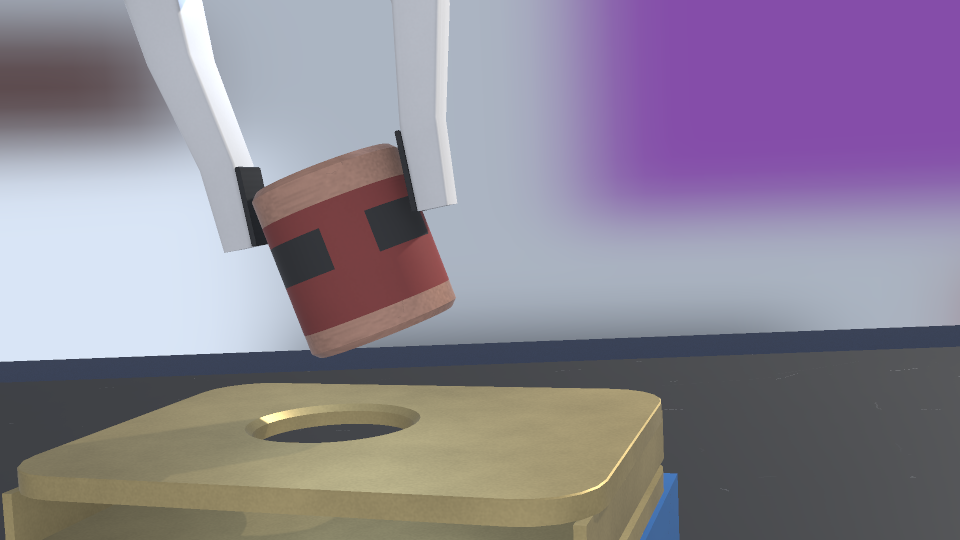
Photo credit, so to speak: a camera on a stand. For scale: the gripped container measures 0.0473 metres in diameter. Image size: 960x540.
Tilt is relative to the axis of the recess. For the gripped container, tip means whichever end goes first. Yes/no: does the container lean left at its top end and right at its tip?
yes
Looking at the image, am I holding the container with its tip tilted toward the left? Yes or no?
No
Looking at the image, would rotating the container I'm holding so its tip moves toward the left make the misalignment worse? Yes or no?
No
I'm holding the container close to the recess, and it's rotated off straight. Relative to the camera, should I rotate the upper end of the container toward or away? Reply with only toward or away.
toward
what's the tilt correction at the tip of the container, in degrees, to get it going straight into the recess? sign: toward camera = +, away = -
-5°
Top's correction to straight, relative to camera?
5° toward the camera.
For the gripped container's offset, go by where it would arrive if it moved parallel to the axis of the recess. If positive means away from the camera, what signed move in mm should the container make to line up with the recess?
-7.2 mm
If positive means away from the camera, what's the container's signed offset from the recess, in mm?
+7.2 mm
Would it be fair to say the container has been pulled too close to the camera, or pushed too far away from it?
pushed
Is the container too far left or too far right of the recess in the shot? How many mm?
Right, 17.5 mm
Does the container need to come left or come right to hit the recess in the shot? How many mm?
Left, 17.5 mm
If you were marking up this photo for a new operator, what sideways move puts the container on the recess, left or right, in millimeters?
Left, 17.5 mm
